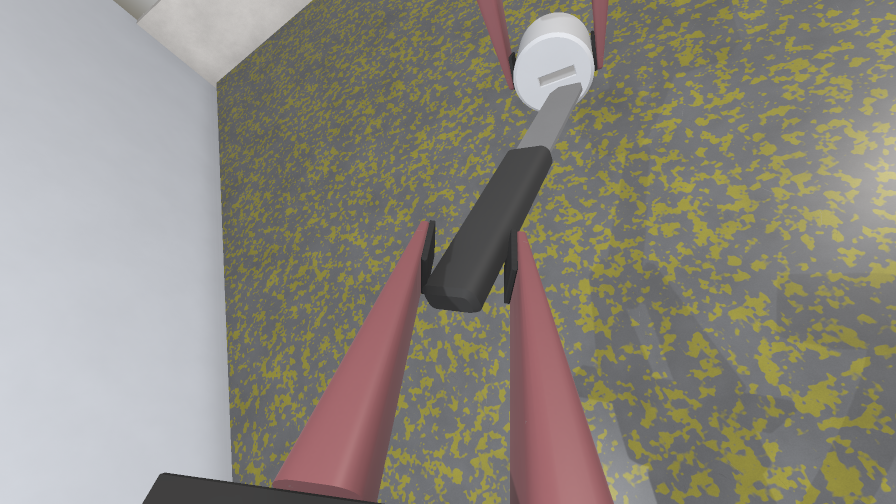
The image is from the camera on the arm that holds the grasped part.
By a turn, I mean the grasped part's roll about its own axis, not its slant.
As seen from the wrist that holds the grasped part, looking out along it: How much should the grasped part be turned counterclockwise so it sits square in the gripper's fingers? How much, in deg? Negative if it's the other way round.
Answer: -26.6
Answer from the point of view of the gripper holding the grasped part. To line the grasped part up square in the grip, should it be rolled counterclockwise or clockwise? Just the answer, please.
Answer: Clockwise
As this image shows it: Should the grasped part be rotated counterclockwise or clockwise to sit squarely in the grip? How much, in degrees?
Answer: 26.6 degrees clockwise
